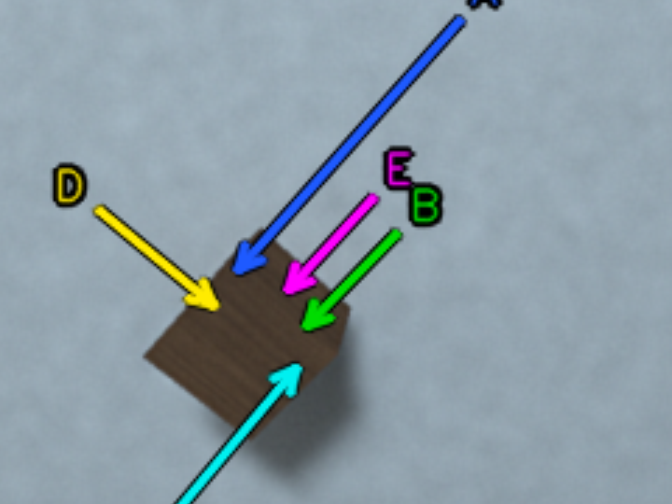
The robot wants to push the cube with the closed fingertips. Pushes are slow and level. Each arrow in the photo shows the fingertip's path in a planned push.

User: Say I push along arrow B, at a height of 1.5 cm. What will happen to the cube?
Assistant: It slides, and turns clockwise by about 20° (seen from above).
